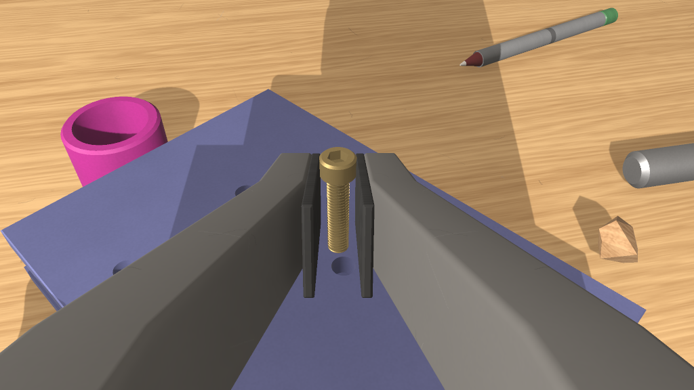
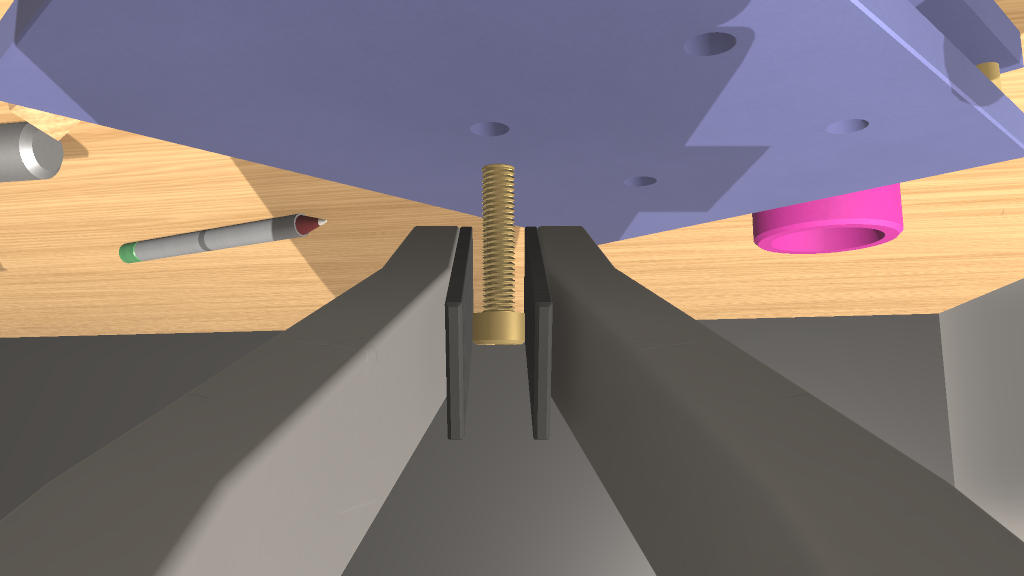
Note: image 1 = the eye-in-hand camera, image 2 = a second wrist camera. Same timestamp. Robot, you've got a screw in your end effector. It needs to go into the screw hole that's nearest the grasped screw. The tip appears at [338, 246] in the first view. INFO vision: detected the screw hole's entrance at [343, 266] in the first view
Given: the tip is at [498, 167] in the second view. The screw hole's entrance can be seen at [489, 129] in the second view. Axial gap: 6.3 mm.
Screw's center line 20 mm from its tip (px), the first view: [338, 191]
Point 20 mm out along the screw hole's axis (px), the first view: [344, 218]
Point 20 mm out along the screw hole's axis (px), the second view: [489, 240]
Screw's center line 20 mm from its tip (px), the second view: [498, 279]
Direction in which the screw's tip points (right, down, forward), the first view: [0.00, 0.76, 0.65]
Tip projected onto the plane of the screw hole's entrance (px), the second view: [498, 133]
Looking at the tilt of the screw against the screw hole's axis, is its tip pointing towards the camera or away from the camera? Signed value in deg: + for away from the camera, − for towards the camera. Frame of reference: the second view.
-4
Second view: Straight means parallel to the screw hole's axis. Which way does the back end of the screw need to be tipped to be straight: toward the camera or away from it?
The back end needs to be tipped toward the camera.
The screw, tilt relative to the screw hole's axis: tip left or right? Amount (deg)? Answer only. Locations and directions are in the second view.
0°
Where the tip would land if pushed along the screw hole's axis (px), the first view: [338, 260]
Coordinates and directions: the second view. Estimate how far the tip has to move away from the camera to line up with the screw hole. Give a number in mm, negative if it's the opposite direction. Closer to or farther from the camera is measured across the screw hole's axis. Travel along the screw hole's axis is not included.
-2.1
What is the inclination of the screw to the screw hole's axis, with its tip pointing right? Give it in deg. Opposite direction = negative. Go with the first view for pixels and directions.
0
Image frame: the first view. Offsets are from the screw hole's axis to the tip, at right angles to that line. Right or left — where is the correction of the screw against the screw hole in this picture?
Right
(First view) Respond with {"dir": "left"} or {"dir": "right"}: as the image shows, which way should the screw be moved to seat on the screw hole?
{"dir": "right"}
